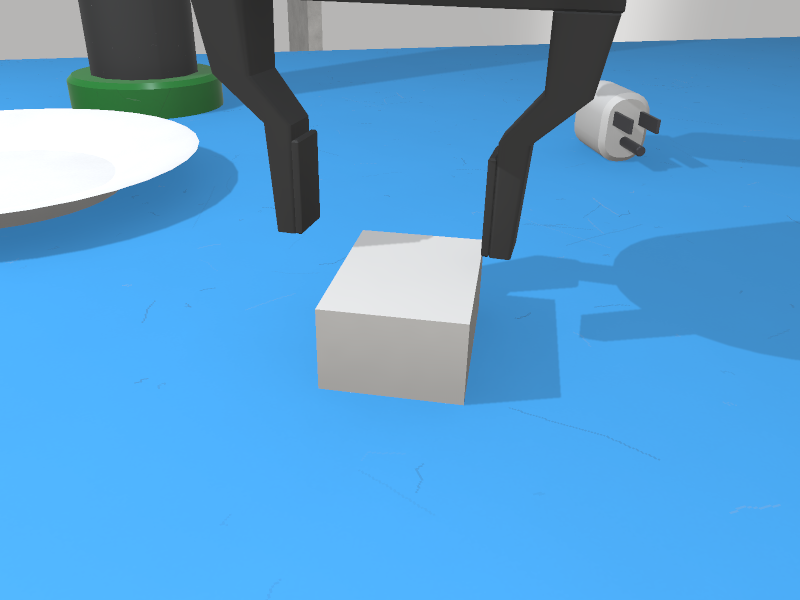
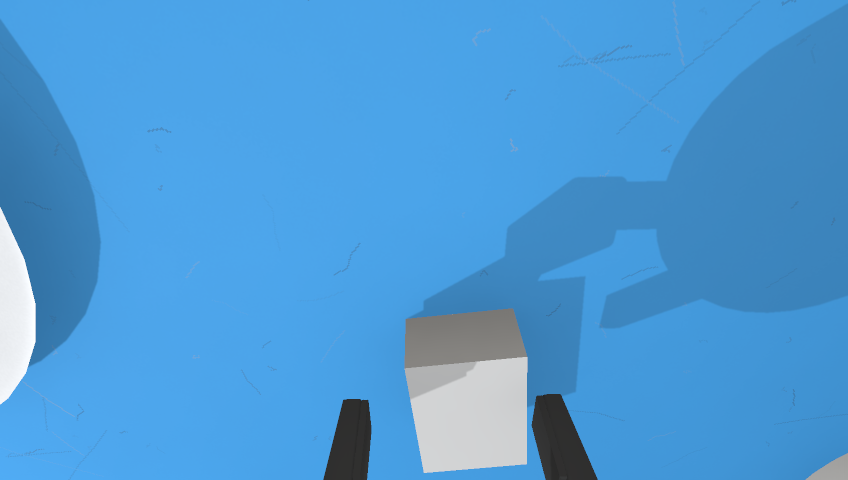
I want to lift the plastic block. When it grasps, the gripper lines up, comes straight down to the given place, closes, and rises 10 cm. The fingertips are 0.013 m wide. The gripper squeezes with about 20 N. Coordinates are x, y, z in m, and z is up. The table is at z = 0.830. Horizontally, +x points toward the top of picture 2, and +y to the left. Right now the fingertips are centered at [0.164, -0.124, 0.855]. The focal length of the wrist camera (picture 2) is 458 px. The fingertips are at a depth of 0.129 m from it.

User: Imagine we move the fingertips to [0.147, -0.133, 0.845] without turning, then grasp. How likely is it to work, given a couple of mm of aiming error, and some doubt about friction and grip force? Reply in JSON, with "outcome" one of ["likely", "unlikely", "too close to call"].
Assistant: {"outcome": "likely"}

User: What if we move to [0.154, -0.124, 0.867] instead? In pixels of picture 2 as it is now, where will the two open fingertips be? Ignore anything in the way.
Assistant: [369, 475] and [538, 470]

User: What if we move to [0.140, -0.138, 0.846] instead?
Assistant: [422, 439] and [562, 436]
